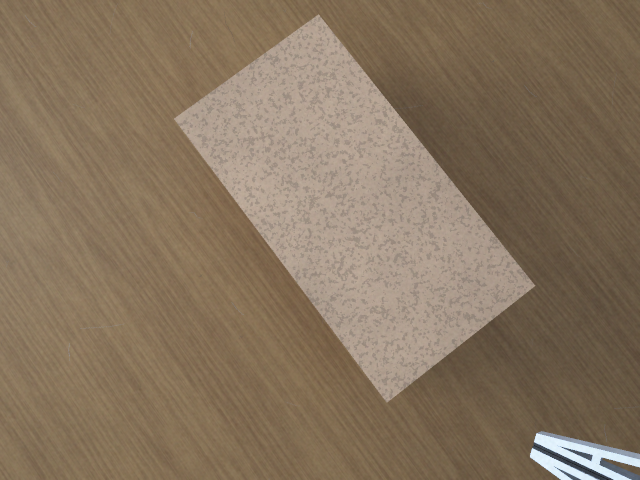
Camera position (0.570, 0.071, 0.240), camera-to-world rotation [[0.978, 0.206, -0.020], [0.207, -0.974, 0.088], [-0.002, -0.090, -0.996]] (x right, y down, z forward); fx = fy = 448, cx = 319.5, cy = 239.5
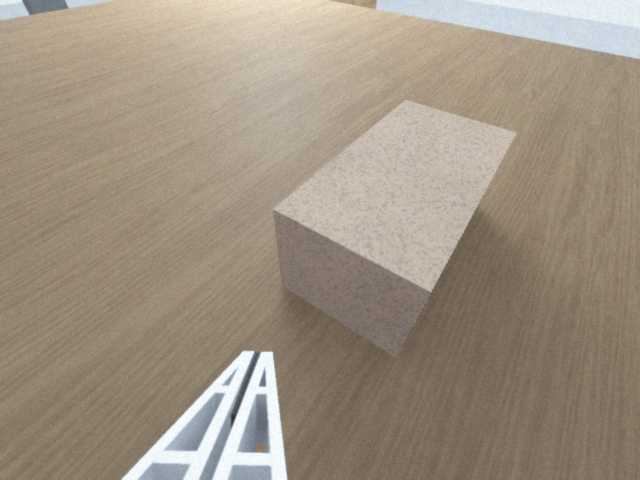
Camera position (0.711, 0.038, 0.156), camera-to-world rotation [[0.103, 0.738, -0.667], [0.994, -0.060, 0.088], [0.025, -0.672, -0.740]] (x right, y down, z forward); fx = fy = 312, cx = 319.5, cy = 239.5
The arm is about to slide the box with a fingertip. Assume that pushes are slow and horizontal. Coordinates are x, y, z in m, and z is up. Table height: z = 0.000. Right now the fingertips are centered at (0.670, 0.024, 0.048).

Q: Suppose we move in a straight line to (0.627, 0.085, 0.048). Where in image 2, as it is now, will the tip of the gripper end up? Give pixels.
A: (399, 256)

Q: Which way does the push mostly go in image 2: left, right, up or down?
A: right

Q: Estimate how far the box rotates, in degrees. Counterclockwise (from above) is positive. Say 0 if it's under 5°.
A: 8

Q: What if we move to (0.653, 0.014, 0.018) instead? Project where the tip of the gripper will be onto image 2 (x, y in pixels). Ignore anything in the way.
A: (244, 356)

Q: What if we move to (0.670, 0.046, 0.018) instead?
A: (320, 390)

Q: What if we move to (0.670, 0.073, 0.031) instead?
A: (389, 372)

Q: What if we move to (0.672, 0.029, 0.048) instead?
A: (273, 373)

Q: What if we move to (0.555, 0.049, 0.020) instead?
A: (306, 202)

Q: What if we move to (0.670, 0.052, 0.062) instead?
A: (344, 344)

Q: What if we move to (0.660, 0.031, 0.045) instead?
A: (277, 341)
